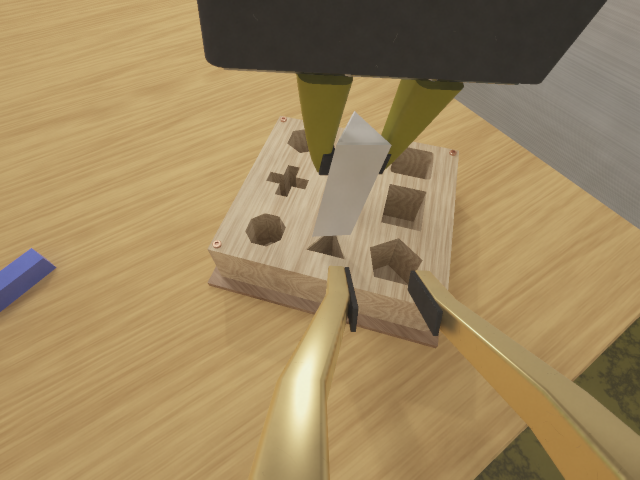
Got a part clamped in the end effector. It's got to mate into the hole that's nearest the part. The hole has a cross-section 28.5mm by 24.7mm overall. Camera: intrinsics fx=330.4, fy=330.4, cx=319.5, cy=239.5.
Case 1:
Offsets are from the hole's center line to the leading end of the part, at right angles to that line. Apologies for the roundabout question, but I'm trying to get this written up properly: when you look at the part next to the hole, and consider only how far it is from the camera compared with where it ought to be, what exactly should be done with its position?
Move it closer to the camera
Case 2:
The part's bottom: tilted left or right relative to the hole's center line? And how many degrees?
8.3 deg left
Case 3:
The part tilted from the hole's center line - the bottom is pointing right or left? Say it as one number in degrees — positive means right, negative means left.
-8.3
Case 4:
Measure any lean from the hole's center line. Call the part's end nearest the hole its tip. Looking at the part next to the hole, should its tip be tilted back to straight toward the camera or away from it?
Its tip should be tilted back toward the camera.
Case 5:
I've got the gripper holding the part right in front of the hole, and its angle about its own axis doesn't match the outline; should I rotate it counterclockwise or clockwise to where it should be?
Rotate it 24.7° clockwise.
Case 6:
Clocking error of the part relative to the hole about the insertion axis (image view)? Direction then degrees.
CCW 24.7 deg
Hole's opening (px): (328, 244)
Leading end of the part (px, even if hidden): (329, 226)
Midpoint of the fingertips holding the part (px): (349, 166)
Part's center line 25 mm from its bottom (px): (336, 206)
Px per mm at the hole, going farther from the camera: 1.1
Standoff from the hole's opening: 17.0 mm
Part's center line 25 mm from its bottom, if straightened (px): (330, 204)
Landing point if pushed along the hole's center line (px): (328, 239)
